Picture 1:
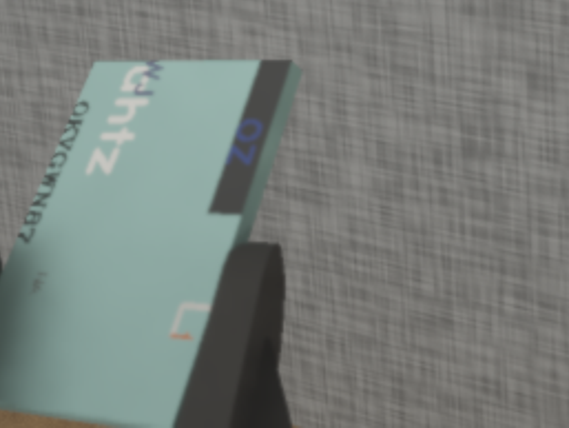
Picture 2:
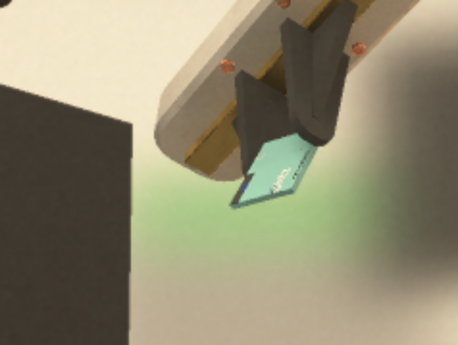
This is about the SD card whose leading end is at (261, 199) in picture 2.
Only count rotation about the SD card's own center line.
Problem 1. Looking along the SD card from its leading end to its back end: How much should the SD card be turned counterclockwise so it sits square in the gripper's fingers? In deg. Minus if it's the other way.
22
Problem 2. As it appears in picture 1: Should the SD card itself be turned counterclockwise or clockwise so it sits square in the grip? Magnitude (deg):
Clockwise, 22°
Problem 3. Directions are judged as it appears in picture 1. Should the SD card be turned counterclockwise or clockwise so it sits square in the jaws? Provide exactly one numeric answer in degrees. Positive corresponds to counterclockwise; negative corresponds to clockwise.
-22
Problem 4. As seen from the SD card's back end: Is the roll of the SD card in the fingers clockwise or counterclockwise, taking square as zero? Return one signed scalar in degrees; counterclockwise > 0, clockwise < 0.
22
